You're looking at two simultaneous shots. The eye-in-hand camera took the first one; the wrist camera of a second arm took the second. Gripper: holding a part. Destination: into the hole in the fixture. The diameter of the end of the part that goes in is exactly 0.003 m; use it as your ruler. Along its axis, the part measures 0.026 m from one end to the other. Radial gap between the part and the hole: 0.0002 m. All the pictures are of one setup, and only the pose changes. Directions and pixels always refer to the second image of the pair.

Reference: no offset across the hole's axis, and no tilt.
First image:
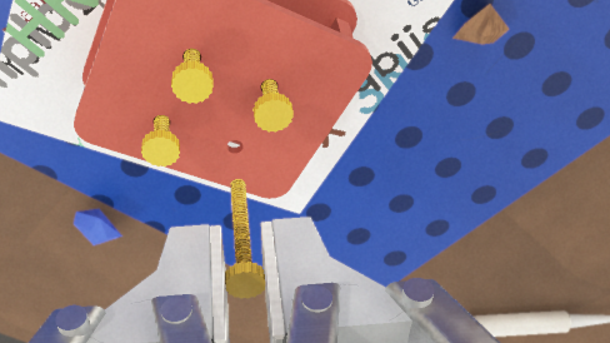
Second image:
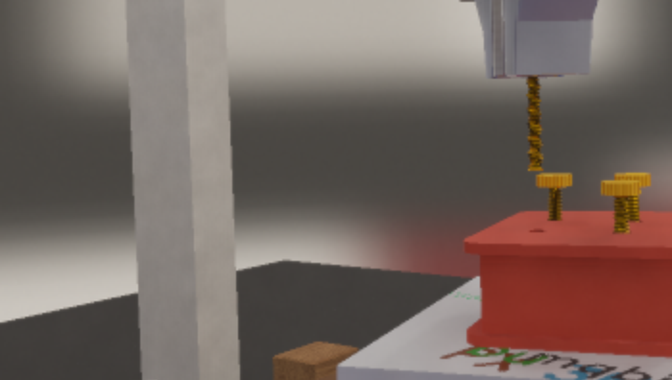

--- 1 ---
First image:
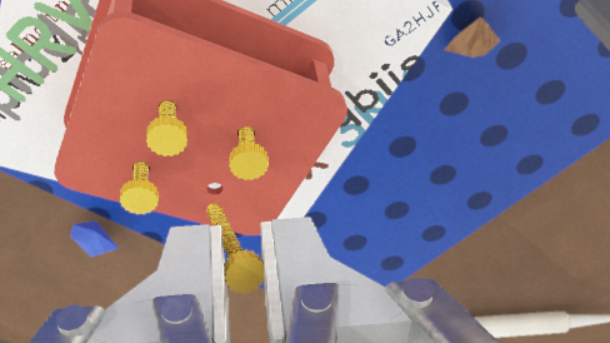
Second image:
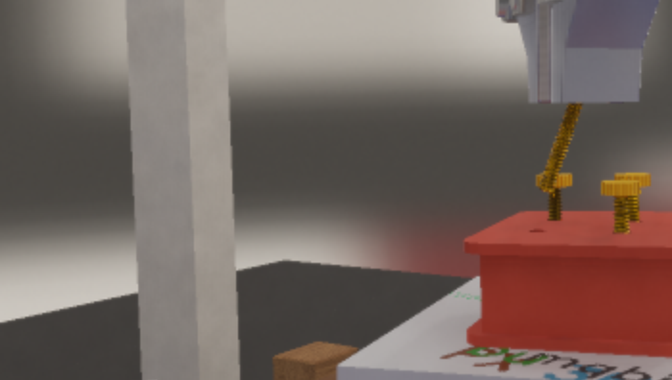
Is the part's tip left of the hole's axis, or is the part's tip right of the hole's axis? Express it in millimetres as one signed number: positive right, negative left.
1.7
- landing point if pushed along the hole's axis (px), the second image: (546, 230)

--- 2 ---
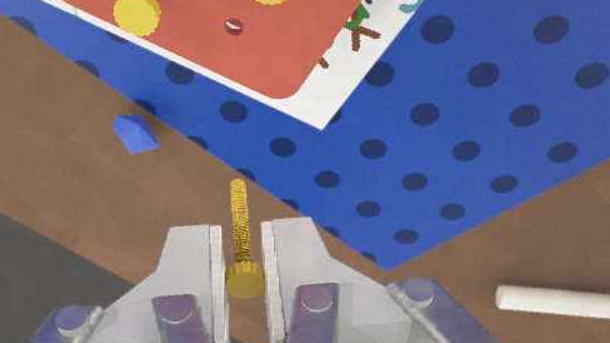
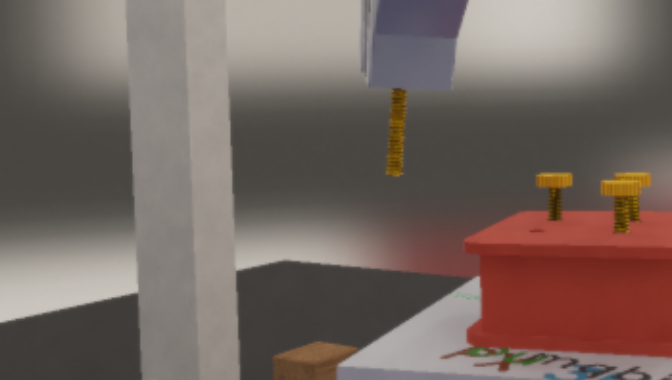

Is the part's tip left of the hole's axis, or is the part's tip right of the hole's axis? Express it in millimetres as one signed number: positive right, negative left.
-26.3
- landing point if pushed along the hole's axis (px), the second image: (396, 239)

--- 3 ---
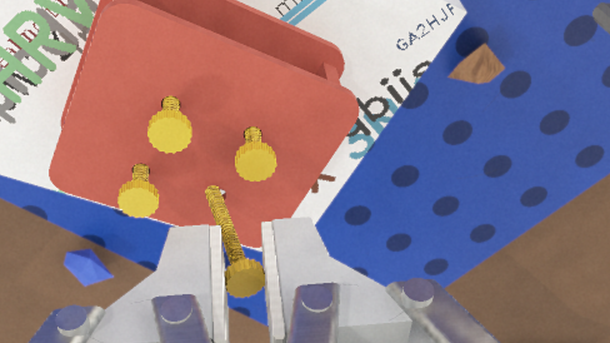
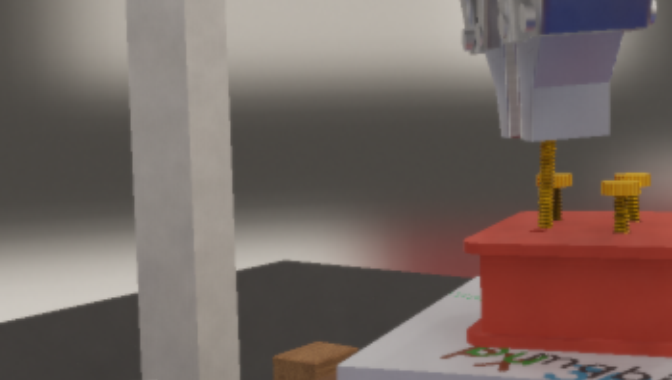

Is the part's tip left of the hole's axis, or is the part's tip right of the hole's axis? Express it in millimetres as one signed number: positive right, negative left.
1.5
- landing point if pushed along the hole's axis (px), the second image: (545, 229)

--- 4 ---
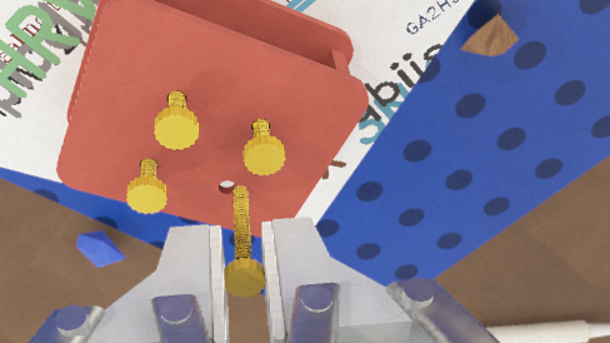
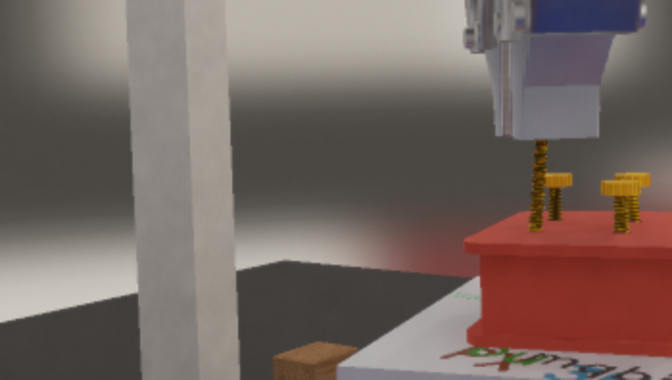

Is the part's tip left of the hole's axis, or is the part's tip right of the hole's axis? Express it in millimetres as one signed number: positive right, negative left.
-0.4
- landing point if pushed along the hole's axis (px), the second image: (535, 232)
